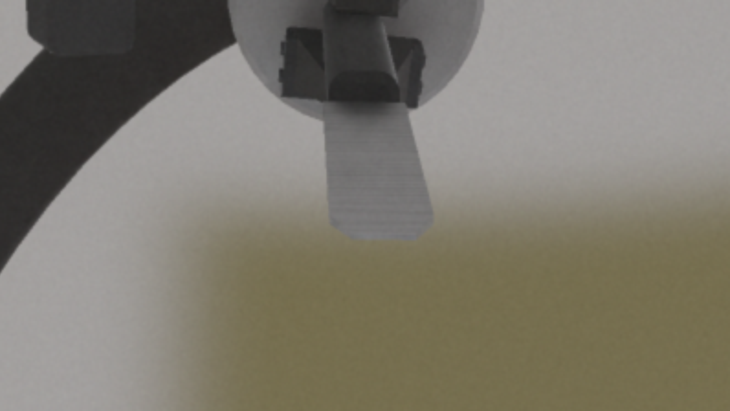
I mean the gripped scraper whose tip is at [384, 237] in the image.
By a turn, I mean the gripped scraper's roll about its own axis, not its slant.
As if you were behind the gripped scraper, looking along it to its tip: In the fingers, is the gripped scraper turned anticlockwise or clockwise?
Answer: clockwise

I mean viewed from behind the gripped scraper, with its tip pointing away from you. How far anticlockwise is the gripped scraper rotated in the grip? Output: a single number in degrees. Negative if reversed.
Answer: -4.2

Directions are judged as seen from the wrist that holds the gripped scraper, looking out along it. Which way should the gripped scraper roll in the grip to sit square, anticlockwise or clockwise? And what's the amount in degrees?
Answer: 4.2° anticlockwise
